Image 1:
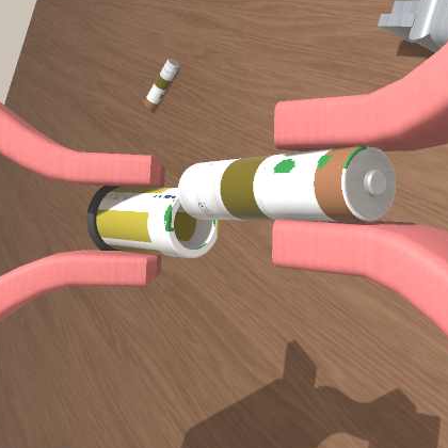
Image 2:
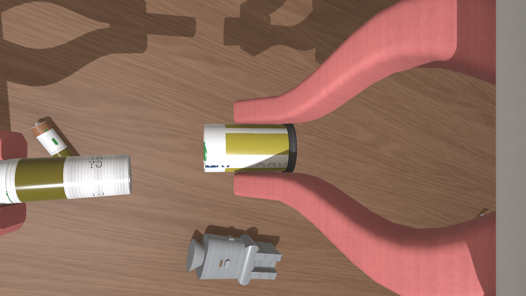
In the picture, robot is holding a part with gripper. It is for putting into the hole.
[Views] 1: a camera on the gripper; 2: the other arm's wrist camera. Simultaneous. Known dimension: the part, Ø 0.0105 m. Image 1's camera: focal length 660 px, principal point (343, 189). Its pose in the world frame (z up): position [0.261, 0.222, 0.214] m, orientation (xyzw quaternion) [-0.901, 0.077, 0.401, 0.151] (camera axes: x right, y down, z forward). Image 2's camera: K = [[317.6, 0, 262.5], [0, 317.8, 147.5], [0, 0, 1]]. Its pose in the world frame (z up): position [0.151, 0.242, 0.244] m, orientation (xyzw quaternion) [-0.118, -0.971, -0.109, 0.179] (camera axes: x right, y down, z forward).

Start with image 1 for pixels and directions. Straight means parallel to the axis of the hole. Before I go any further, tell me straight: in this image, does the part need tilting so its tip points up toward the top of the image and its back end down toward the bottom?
Yes
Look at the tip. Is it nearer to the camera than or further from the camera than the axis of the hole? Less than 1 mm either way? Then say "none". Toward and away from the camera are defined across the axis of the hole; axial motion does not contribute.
Nearer
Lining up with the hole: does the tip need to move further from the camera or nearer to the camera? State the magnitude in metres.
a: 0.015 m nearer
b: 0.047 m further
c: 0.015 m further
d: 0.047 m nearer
c
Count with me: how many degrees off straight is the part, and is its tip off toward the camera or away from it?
10 degrees, away from the camera.
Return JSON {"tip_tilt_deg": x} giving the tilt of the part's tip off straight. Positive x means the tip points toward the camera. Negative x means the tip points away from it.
{"tip_tilt_deg": -10}
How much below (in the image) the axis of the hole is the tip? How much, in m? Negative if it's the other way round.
-0.007
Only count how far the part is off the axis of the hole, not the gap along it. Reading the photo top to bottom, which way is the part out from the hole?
Toward the top
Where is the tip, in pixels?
(202, 191)
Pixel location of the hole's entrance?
(195, 223)
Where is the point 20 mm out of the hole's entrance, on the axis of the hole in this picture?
(260, 228)
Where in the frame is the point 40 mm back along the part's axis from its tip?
(351, 184)
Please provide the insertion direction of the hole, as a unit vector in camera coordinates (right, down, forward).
[-0.80, -0.02, 0.60]
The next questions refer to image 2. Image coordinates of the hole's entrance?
(204, 148)
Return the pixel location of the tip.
(130, 174)
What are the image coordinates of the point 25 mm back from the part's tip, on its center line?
(16, 180)
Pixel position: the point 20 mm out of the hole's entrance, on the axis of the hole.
(138, 148)
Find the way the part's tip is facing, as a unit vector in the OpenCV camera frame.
[0.94, -0.04, 0.34]
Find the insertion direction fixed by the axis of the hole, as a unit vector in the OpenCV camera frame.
[0.99, 0.00, 0.17]
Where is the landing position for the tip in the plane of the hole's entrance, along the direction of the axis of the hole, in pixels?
(203, 173)
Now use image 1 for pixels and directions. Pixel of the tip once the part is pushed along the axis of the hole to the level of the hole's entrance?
(140, 189)
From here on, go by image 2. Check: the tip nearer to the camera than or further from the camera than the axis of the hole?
Nearer
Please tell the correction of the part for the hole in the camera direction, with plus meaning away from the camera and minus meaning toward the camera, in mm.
+14 mm
